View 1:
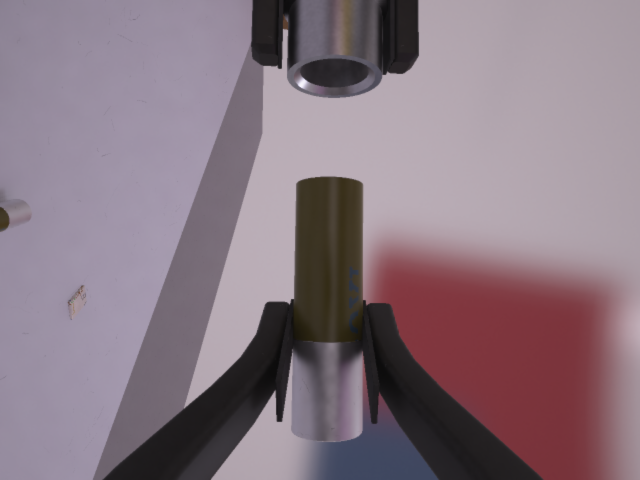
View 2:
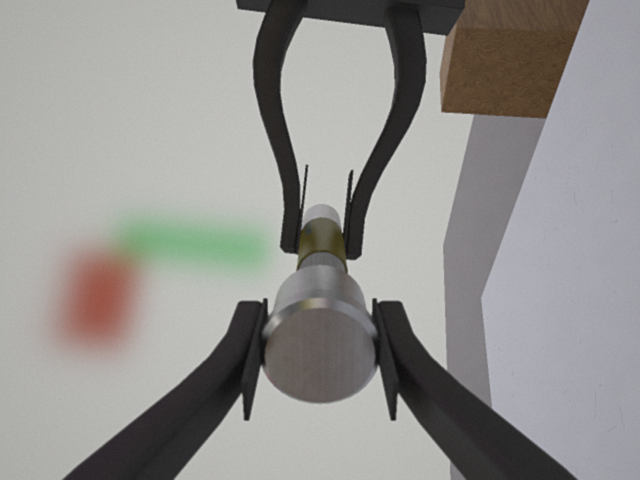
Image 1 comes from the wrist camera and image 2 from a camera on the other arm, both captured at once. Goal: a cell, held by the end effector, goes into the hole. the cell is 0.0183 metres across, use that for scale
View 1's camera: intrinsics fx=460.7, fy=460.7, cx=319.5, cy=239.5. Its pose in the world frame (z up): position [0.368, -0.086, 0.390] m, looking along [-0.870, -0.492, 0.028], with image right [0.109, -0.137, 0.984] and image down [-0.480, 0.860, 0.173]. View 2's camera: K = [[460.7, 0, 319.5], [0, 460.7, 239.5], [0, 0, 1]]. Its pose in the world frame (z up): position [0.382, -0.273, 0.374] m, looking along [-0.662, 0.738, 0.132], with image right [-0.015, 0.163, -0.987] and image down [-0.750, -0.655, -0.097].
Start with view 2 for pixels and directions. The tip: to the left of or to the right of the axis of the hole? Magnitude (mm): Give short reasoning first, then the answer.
Tip at (322, 274), hole at (319, 307)
Gap along the axis ≈ 29.0 mm
Pushed straight in, it lands at (322, 313)
Its miss has a component of 2.5 px to the right
Scale that way ≈ 3.47 px/mm
Offset = 2.5 / 3.47 = 0.7 mm
Answer: right, 0.7 mm
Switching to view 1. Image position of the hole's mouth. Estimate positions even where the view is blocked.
(334, 78)
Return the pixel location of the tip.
(329, 183)
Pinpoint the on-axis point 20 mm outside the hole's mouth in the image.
(333, 149)
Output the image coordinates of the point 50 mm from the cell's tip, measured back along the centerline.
(327, 371)
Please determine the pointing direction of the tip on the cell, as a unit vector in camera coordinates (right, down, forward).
[0.01, -0.99, 0.10]
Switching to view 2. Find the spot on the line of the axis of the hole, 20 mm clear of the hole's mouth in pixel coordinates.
(319, 279)
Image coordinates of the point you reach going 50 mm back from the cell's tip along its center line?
(321, 231)
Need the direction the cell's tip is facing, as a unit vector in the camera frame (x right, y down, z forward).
[0.00, 0.32, -0.95]
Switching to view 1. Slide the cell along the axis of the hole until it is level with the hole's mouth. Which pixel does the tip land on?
(330, 81)
